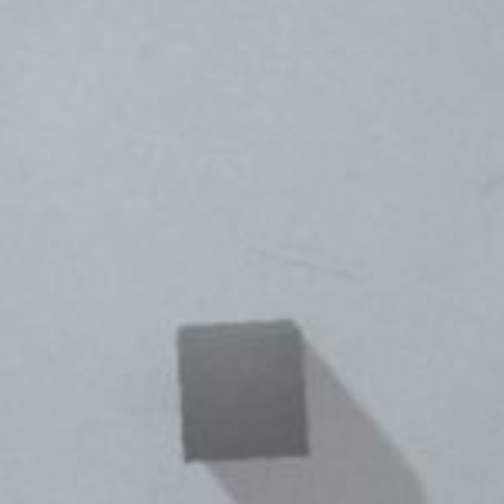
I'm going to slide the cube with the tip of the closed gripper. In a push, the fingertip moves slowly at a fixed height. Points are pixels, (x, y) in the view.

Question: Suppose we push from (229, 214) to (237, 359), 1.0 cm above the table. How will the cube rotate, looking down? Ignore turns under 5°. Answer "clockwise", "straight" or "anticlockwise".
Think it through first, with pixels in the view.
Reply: In the view, it goes mostly down.
The center of mass is at (240, 387). Projected to the push's height, it's at (238, 383).
The push's line passes through the center of mass.
Pushing down, through the center of mass, slides it with almost no turn.
Answer: straight
